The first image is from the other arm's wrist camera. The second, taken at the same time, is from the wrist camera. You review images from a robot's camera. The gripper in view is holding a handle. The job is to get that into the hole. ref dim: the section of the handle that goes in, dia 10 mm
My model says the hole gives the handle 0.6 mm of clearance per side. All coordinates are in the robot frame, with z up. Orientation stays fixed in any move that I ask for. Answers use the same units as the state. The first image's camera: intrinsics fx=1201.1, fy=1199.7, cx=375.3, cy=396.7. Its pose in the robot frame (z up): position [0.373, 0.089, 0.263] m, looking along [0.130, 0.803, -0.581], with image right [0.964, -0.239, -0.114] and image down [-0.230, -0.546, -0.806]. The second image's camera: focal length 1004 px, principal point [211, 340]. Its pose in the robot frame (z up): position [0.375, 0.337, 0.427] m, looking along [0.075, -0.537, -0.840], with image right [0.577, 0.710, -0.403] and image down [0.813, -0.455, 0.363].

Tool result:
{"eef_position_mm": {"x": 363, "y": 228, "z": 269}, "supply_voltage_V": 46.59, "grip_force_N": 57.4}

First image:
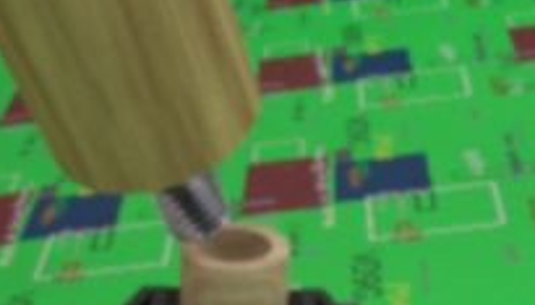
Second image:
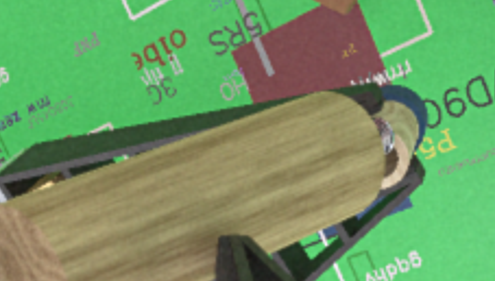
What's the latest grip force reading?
57.4 N
